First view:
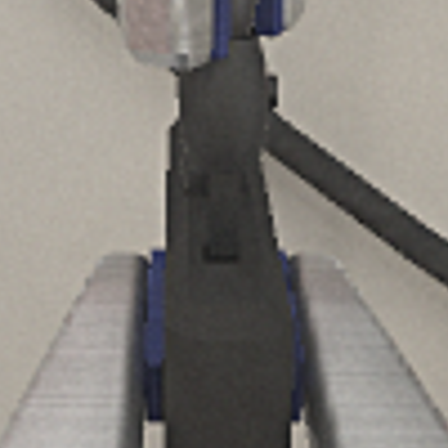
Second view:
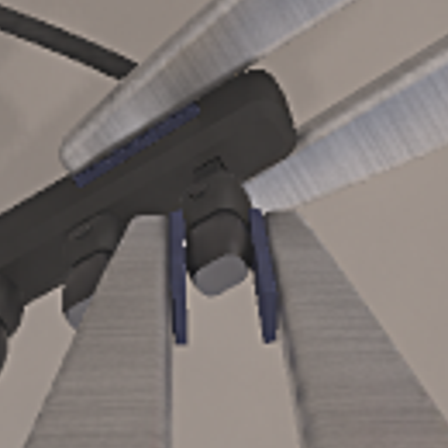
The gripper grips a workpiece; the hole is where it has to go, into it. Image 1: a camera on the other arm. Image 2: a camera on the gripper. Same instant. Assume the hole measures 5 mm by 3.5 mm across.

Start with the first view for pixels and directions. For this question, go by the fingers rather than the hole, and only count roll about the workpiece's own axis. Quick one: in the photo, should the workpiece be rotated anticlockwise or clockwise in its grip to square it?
It should be rotated clockwise in its grip.
